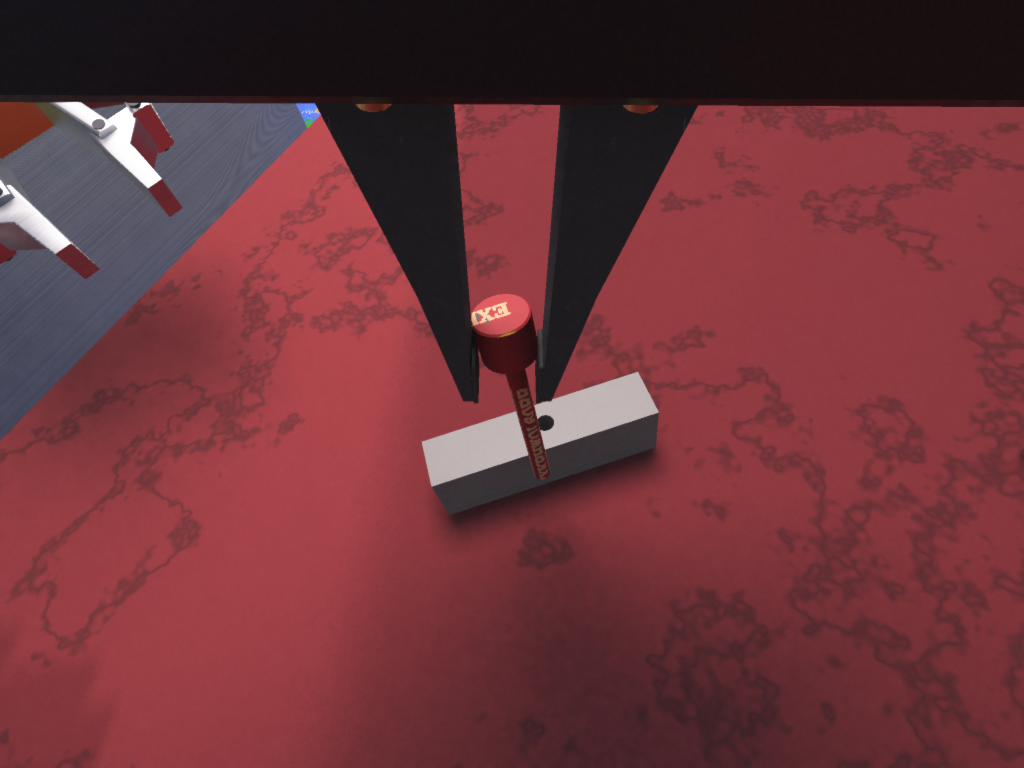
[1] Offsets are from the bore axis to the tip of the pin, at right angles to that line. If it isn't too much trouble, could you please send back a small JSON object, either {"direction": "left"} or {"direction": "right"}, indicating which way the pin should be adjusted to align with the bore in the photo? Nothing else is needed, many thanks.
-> {"direction": "right"}

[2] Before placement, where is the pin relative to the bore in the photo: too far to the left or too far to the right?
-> It's too far to the left.

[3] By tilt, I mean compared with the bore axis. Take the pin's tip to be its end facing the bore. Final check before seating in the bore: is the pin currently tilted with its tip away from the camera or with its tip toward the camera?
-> It is tilted with its tip 6° toward the camera.

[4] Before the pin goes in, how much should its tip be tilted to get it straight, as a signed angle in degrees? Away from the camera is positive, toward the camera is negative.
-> +6°

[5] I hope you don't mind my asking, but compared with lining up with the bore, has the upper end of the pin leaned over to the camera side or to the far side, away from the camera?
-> Far side

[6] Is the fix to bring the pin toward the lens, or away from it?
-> Away from the lens, 19 mm.

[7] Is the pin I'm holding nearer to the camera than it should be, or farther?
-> It's nearer than it should be.
